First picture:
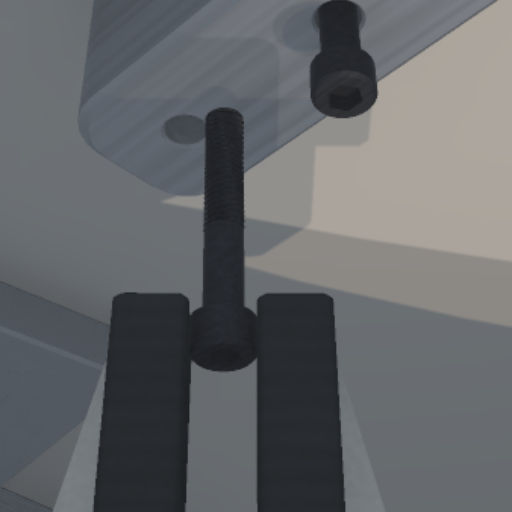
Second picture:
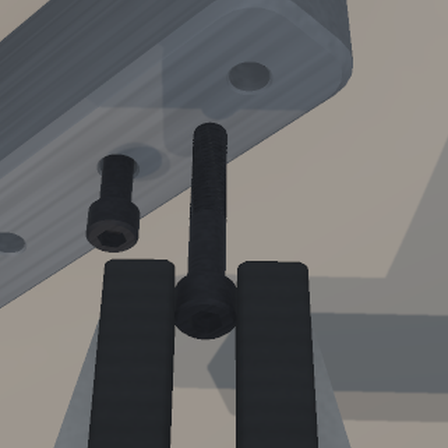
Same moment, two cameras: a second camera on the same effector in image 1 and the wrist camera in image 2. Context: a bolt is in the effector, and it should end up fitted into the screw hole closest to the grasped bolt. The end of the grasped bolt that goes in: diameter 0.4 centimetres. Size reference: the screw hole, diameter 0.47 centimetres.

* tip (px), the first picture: x=224, y=118
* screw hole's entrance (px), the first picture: x=185, y=131
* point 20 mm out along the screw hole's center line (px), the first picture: x=178, y=281
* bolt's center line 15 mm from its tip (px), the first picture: x=223, y=241
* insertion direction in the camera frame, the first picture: [0.01, -0.73, 0.69]
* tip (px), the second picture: x=210, y=134
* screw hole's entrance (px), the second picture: x=249, y=78
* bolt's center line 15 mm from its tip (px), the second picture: x=207, y=229
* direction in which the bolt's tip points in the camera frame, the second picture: [0.02, -0.66, 0.76]
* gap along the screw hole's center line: 0.35 cm
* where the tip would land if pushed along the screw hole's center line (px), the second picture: x=210, y=112
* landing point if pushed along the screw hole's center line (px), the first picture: x=224, y=94
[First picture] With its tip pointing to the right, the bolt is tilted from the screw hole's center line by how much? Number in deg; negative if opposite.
-0.7
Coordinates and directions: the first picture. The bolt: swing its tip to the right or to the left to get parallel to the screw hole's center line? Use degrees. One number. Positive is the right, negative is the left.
0.7
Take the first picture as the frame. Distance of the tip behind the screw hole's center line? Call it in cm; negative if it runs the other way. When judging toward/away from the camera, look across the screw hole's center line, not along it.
-0.58
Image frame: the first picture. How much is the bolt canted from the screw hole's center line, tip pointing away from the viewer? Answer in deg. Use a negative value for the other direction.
-5.6
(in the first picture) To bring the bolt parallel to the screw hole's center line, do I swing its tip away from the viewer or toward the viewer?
away
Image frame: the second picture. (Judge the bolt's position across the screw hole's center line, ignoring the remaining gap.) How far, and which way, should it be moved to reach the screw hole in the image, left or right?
4.5 mm right
